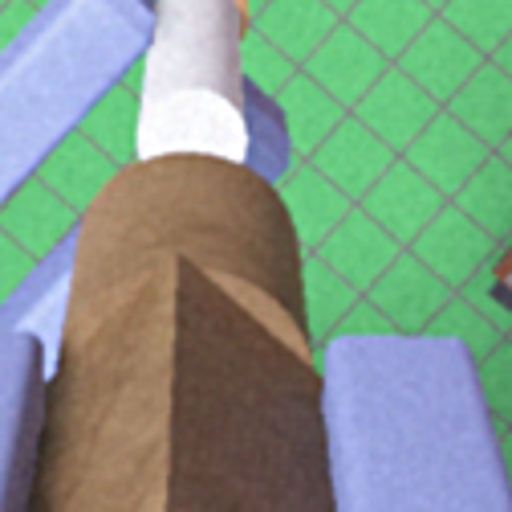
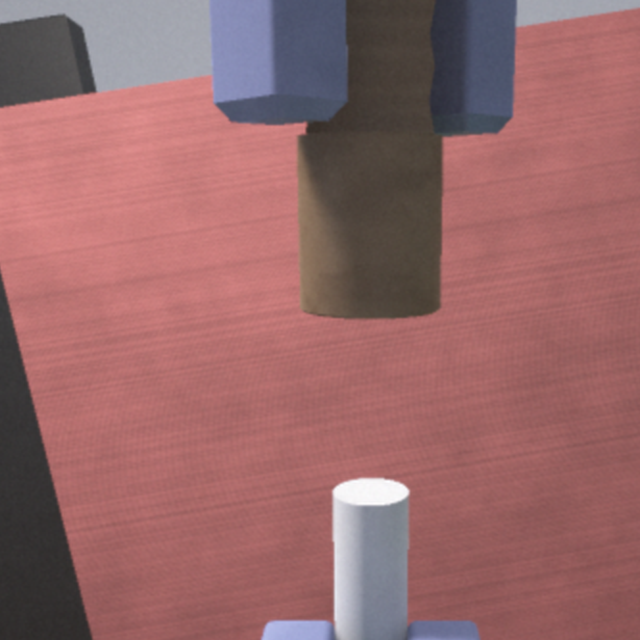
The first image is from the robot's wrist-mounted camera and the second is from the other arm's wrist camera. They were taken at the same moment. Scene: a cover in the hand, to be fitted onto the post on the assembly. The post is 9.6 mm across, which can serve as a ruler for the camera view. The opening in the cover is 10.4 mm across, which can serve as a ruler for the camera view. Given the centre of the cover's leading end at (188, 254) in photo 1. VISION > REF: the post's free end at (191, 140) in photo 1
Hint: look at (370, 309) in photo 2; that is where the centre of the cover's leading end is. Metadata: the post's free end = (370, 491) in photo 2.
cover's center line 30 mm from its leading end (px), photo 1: (181, 475)
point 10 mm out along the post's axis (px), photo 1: (190, 185)
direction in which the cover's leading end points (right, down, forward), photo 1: [0.00, -0.20, 0.98]
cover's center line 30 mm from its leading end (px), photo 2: (369, 47)
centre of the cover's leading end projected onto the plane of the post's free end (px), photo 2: (370, 491)
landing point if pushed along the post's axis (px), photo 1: (191, 140)
